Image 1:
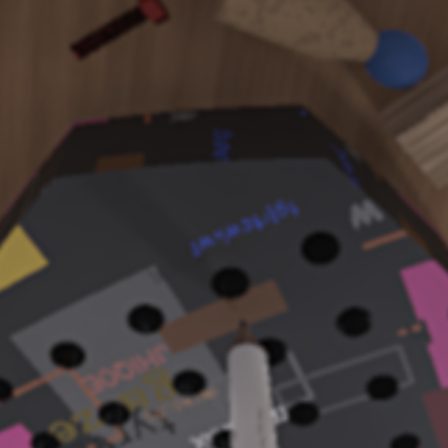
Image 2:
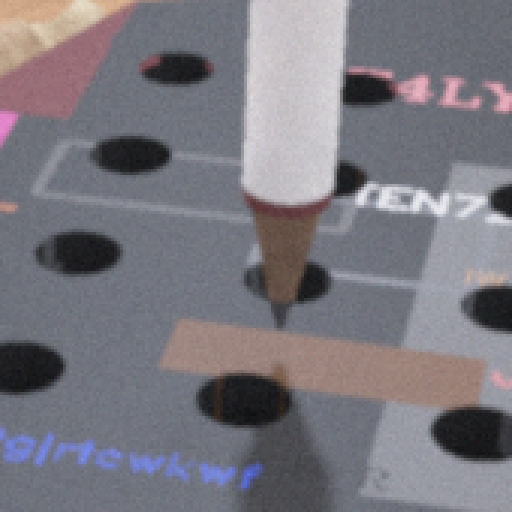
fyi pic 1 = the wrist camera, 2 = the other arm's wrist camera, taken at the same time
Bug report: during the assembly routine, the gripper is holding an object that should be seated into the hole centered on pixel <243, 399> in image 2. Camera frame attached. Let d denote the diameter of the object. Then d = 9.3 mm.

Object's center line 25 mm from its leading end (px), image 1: [248, 377]
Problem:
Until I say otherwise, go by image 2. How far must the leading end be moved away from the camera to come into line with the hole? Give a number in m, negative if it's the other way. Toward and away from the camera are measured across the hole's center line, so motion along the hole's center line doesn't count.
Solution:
-0.0101
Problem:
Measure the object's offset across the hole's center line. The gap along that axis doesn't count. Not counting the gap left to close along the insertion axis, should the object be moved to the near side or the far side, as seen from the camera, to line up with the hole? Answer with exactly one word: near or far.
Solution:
near
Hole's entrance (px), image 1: [230, 283]
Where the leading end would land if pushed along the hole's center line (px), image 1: [242, 315]
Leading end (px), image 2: [279, 327]
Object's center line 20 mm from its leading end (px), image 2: [289, 160]
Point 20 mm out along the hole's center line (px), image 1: [234, 324]
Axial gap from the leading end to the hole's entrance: 0.0027 m
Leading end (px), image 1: [242, 321]
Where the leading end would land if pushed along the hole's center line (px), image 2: [278, 348]
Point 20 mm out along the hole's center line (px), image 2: [251, 232]
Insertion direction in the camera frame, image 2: [0.01, 0.76, 0.65]
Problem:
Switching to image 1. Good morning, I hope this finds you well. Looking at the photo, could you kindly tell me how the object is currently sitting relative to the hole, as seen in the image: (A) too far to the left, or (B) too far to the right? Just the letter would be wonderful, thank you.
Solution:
B
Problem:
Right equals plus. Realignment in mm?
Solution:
-2.2 mm
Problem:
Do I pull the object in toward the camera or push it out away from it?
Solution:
Pull it in toward the camera, 10.4 mm.
